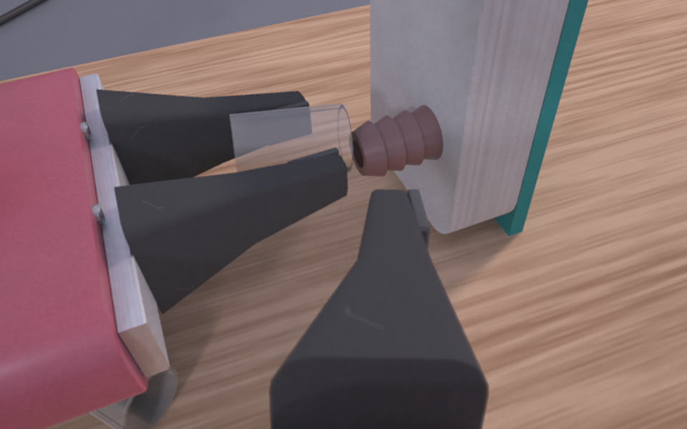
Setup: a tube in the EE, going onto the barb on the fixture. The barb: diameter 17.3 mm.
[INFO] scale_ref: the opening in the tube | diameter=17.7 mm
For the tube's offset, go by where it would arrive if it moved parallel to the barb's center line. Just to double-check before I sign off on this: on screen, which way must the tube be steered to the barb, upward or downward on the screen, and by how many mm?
Downward, 5 mm

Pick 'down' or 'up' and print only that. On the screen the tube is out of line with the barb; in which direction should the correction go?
down

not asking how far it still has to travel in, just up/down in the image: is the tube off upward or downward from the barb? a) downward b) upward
b

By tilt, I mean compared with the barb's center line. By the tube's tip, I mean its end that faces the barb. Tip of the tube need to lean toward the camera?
No

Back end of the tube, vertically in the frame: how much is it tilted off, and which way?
10°, up

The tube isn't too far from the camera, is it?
No, it isn't.
